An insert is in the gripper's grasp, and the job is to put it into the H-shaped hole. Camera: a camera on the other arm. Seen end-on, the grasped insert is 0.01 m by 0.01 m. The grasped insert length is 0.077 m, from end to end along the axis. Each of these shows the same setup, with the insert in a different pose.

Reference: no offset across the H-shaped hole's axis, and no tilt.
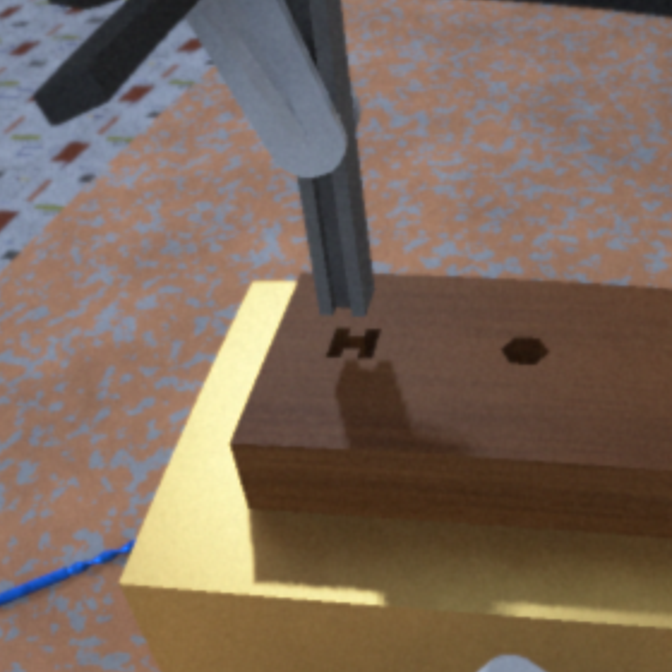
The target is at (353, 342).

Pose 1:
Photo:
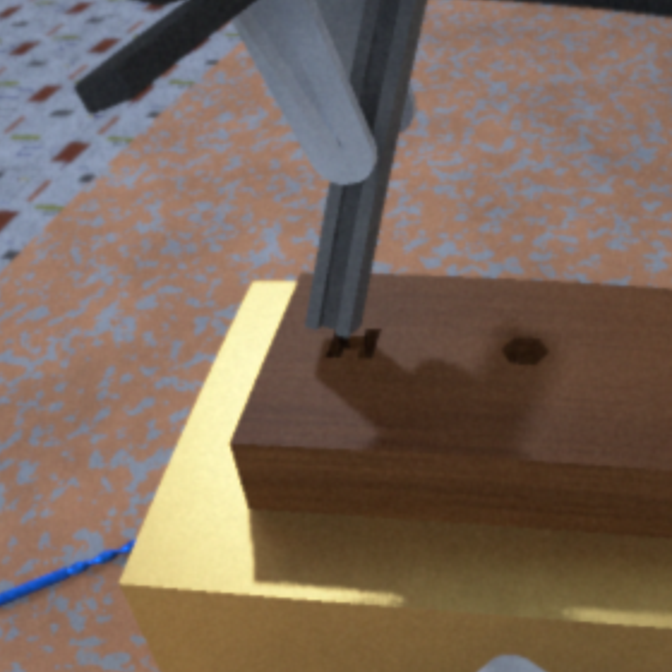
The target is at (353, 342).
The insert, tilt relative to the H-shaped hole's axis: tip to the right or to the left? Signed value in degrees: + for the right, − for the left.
-18

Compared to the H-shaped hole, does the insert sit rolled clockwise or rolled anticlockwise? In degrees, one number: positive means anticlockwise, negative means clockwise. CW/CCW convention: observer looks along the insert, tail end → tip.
-5

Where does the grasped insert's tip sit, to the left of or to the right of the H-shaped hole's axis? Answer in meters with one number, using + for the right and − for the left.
-0.0039

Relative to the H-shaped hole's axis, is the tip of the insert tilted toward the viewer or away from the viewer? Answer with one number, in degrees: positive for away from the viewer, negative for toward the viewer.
-18

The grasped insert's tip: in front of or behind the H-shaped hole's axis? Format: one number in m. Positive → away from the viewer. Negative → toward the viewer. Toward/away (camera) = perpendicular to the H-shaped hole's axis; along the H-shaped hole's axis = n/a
0.0009

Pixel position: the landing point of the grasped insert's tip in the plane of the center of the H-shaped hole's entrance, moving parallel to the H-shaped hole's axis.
(336, 343)

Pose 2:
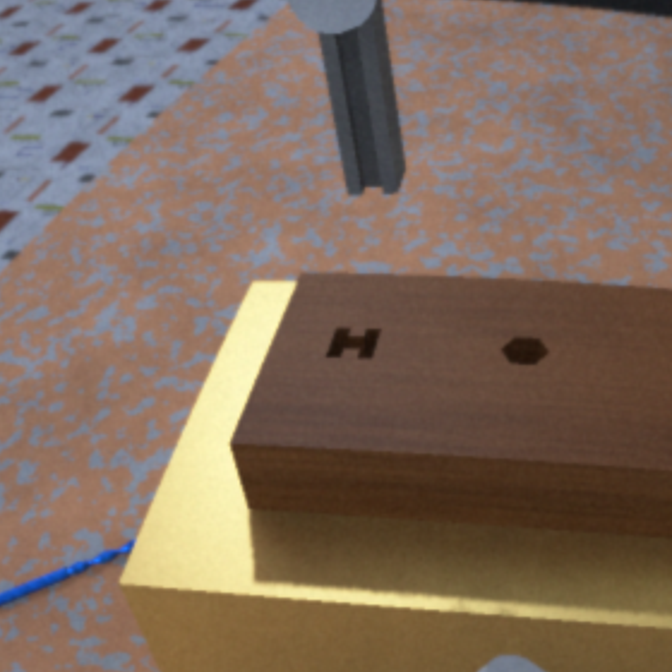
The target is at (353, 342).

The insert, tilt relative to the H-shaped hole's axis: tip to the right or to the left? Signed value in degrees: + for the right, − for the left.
3

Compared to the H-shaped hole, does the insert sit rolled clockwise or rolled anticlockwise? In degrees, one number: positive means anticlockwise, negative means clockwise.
2

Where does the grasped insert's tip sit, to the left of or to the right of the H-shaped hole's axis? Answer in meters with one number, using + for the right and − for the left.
0.0092

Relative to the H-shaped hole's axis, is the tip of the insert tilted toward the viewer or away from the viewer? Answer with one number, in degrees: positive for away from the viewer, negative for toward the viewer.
-1

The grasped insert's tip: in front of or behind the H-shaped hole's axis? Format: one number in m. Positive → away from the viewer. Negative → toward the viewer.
-0.0021

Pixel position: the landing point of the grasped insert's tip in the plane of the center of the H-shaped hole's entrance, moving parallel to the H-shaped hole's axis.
(395, 342)

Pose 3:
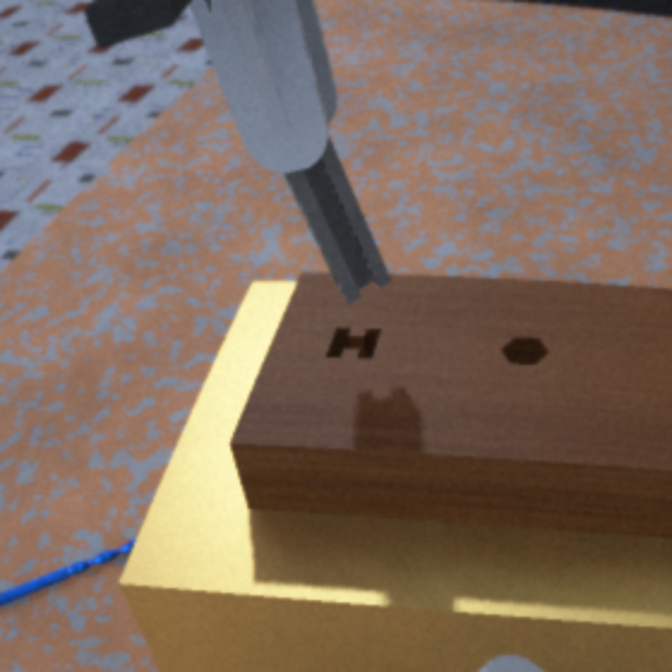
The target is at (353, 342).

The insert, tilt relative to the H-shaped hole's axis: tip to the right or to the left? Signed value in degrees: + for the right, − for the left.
13

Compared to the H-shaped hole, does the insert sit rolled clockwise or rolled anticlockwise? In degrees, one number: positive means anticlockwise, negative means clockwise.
32

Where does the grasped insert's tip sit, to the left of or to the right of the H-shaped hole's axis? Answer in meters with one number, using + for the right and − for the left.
0.0038

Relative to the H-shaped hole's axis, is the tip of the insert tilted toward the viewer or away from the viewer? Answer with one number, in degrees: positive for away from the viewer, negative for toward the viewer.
4

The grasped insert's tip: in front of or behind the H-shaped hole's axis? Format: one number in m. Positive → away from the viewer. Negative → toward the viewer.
-0.0029

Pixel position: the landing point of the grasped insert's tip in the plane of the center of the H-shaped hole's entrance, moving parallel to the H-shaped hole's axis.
(371, 348)

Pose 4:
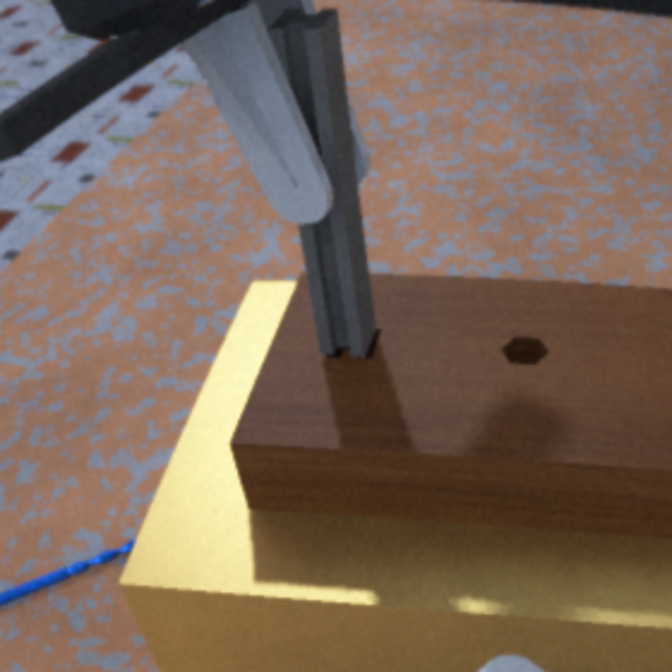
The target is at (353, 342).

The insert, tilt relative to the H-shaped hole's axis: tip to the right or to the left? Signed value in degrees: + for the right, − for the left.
0

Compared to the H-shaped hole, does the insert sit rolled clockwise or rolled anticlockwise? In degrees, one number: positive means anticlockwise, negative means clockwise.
-4

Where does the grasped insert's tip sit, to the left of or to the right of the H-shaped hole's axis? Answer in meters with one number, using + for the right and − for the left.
-0.0011

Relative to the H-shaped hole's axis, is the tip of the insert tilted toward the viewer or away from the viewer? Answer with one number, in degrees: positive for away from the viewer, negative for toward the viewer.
0

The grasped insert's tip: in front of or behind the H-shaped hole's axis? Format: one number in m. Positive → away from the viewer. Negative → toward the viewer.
-0.0008

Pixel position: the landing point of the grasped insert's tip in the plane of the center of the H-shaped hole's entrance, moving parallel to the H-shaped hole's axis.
(349, 345)

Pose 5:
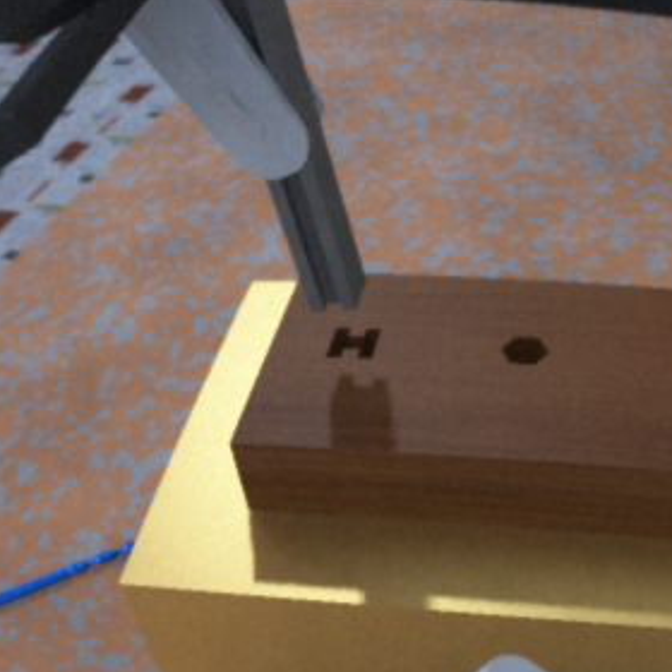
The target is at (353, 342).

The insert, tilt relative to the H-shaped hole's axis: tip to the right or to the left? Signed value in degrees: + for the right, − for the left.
7

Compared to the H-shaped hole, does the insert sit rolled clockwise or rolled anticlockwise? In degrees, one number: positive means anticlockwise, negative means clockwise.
0

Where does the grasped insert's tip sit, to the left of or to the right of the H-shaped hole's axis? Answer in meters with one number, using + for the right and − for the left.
-0.0016

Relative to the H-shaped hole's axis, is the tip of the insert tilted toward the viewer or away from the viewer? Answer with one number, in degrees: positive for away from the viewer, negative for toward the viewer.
1

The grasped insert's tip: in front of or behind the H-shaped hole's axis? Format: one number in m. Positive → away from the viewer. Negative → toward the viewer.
-0.0016

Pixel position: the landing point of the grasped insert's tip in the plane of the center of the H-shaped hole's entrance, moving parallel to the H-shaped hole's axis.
(347, 348)

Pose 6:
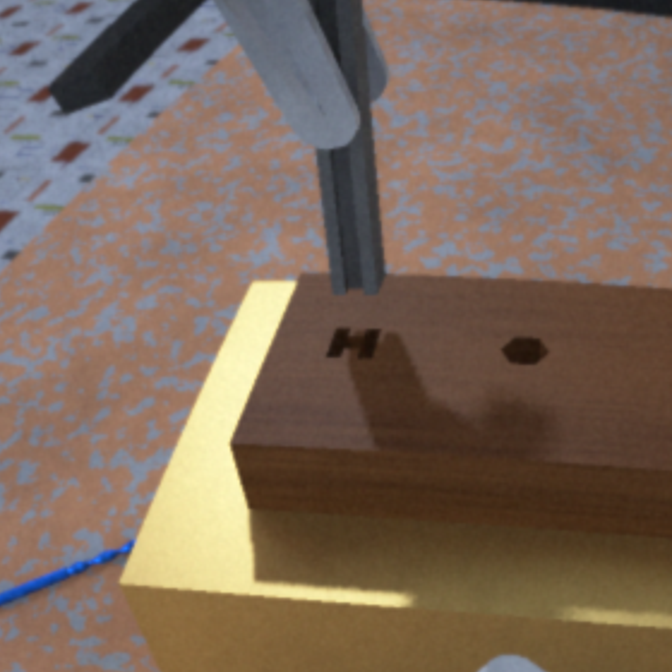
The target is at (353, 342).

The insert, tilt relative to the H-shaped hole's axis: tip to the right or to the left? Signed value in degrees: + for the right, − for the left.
-1

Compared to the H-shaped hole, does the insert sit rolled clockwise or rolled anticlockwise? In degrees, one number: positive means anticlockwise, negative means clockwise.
2

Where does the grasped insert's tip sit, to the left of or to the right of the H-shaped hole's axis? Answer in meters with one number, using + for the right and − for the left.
0.0031

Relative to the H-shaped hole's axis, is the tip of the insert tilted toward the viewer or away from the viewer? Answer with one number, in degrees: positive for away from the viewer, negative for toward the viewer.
-10

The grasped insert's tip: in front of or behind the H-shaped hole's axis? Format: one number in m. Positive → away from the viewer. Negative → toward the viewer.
0.0075

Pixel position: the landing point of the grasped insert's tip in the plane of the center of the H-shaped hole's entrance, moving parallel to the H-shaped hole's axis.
(364, 320)

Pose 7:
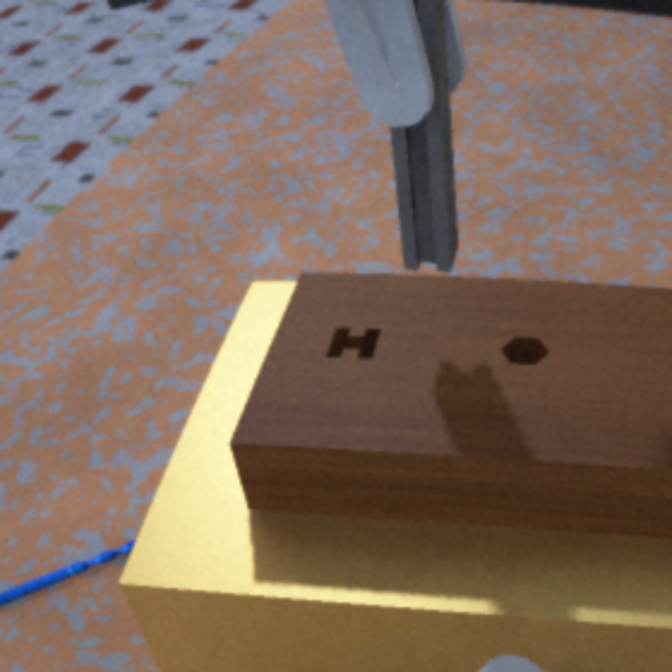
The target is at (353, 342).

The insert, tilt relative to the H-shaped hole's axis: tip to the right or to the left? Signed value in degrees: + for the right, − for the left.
0

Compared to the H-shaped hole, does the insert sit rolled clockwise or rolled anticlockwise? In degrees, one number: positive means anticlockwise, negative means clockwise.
-1

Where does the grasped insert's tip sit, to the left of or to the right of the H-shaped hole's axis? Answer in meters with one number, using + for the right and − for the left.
0.0190

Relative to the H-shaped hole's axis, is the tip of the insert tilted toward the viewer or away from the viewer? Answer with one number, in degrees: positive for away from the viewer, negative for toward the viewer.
0

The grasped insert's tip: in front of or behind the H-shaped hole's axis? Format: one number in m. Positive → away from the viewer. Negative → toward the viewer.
0.0026

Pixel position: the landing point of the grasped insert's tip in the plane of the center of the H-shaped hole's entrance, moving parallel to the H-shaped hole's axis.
(437, 325)
